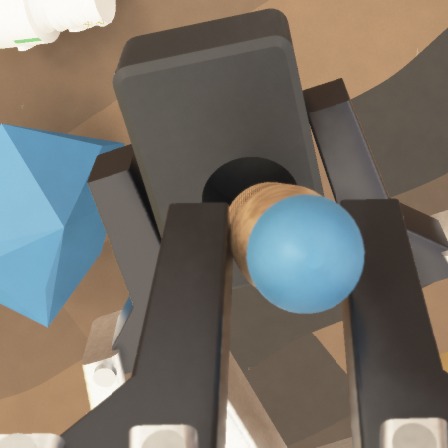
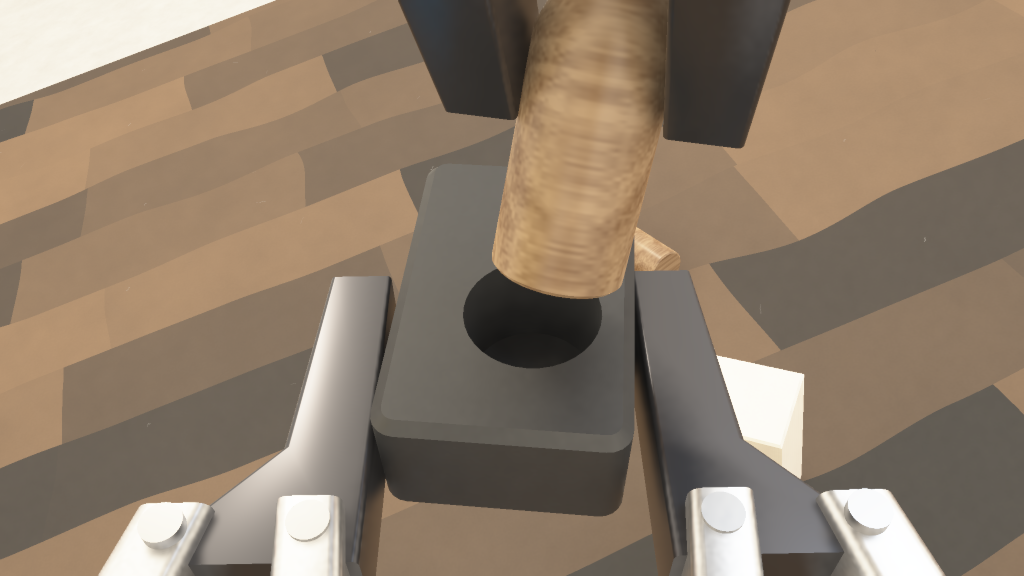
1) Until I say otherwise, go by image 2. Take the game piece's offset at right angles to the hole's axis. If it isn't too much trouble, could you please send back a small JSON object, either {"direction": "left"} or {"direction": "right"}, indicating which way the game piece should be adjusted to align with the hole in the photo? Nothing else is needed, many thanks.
{"direction": "left"}
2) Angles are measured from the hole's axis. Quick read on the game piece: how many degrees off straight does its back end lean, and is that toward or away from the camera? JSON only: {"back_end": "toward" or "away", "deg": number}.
{"back_end": "away", "deg": 25}
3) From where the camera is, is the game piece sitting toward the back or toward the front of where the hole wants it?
front
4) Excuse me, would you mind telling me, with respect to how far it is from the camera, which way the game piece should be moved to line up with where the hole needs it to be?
Farther from the camera
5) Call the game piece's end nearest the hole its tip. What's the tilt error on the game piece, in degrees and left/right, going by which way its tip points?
10° left
